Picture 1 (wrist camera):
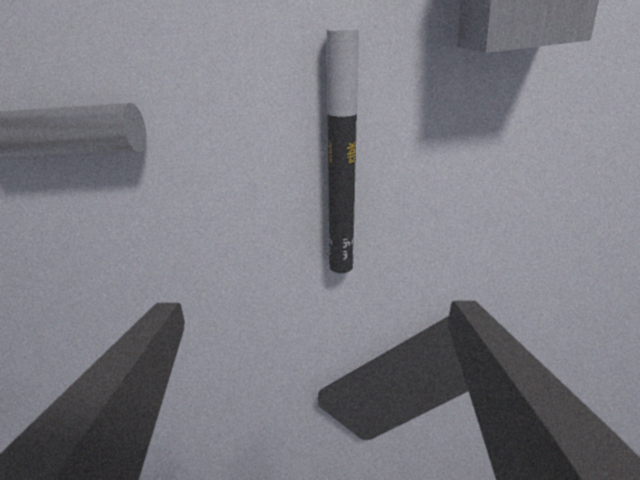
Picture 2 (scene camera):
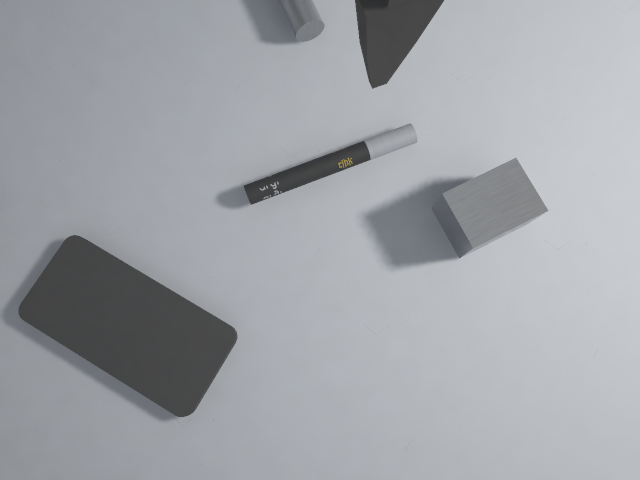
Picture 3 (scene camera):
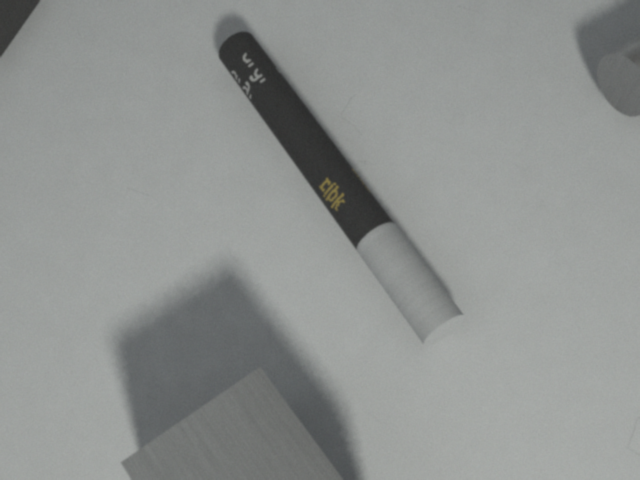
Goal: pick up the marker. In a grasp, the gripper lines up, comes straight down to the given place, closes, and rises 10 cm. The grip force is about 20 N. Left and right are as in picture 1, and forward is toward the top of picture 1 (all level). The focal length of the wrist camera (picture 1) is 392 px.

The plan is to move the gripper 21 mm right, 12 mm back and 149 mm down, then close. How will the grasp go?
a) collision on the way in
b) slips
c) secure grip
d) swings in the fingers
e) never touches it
c

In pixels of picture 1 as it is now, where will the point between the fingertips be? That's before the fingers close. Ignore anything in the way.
[351, 158]

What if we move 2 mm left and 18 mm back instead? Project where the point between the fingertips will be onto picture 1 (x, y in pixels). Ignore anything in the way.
[308, 366]

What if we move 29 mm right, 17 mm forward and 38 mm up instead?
[545, 405]

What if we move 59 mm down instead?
[316, 206]

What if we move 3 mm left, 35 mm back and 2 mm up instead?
[305, 416]
